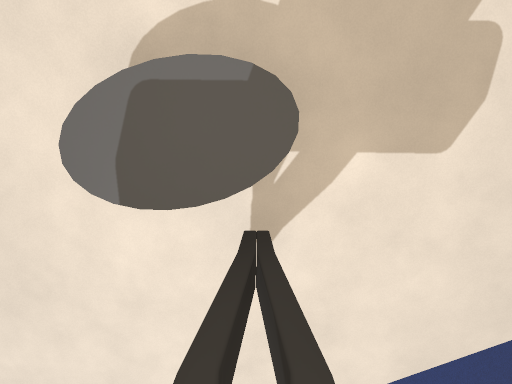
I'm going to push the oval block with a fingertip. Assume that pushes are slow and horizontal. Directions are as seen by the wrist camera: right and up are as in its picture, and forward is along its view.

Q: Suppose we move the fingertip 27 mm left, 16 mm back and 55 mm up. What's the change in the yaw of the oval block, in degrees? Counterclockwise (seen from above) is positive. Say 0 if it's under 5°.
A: 0

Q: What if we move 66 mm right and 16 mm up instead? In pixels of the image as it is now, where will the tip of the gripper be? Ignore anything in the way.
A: [379, 218]

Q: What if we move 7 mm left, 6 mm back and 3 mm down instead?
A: [242, 256]
